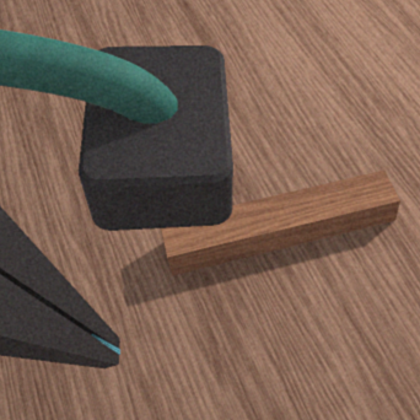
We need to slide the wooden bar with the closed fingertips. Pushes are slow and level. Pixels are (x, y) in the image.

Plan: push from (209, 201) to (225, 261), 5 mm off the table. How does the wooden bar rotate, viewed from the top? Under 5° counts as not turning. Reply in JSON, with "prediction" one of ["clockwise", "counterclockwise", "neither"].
{"prediction": "counterclockwise"}
